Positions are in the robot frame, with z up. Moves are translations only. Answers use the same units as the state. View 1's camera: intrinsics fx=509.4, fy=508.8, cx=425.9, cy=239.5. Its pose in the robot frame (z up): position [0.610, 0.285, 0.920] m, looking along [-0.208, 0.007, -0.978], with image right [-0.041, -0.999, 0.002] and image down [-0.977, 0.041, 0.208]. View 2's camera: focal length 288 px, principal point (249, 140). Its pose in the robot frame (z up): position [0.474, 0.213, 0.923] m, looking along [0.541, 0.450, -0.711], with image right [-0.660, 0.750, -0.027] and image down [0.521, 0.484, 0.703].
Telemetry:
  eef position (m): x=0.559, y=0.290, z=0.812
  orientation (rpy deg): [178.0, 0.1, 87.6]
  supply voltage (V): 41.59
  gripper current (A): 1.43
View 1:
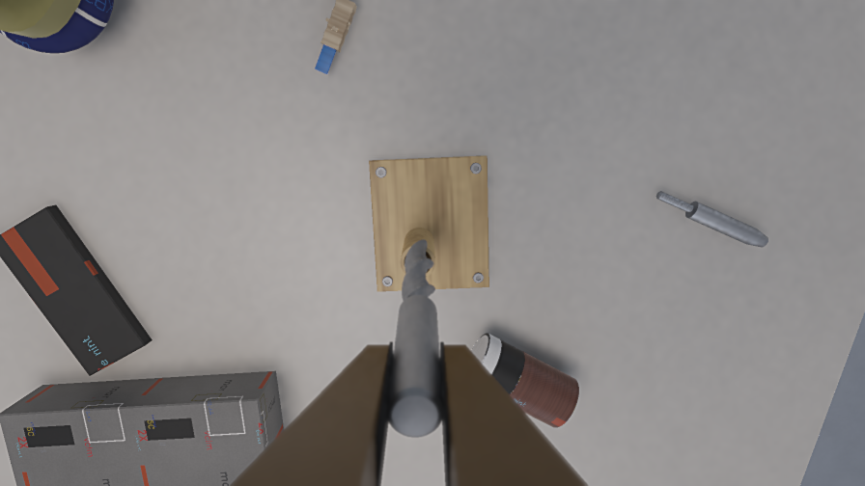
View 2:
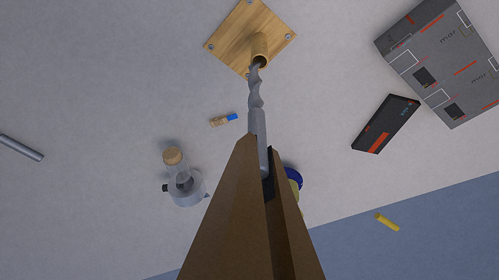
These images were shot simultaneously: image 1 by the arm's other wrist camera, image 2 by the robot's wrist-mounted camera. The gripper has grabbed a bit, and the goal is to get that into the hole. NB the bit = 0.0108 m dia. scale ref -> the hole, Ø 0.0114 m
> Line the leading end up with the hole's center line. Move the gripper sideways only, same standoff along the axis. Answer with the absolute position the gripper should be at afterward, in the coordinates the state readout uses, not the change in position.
x=0.554, y=0.291, z=0.812
